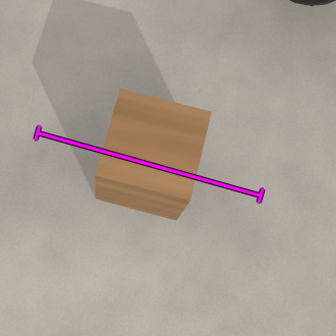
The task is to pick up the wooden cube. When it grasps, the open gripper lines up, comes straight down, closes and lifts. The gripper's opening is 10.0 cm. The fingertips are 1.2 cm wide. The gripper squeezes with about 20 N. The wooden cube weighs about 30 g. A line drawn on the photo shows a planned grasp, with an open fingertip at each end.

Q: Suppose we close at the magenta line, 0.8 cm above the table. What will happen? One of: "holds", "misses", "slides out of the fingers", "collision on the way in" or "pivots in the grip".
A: holds
